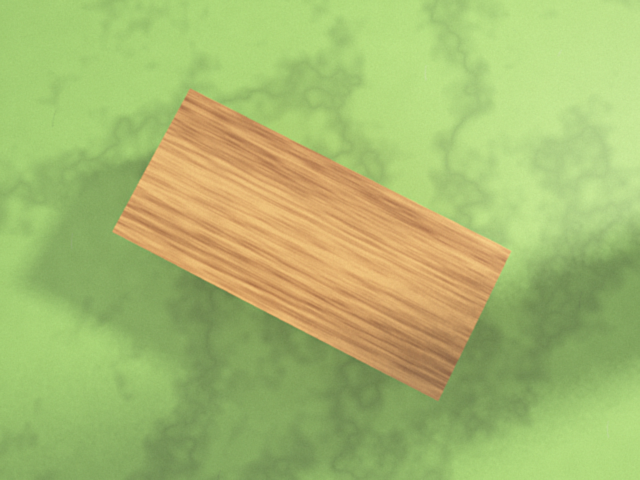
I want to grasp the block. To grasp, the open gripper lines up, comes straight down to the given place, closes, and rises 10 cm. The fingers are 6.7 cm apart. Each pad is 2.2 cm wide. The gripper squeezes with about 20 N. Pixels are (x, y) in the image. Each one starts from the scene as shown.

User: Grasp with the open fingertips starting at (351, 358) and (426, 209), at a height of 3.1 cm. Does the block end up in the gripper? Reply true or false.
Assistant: true

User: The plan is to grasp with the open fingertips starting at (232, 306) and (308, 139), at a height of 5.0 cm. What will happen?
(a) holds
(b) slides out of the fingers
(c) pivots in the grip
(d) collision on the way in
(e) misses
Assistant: a

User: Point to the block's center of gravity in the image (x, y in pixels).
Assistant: (312, 245)

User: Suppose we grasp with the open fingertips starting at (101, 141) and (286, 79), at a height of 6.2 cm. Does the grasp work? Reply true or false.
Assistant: false

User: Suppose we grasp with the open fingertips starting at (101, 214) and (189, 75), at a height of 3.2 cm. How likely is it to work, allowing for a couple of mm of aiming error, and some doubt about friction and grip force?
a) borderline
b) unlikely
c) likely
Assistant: b

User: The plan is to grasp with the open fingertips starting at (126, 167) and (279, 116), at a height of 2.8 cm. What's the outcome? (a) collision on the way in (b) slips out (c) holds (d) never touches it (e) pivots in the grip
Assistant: b

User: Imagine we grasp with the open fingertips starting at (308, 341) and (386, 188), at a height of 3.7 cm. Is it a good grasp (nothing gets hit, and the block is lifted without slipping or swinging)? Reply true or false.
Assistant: true

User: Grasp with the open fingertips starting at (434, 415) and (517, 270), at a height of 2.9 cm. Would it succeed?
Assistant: No

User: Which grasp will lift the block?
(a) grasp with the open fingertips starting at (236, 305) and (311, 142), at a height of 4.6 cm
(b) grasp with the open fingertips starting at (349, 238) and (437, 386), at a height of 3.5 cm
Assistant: (a)

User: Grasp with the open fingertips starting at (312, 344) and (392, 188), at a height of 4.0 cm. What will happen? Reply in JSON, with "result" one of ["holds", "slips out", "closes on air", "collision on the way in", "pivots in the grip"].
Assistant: {"result": "holds"}

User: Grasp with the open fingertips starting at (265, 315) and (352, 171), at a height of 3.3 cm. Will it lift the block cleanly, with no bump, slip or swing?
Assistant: Yes.
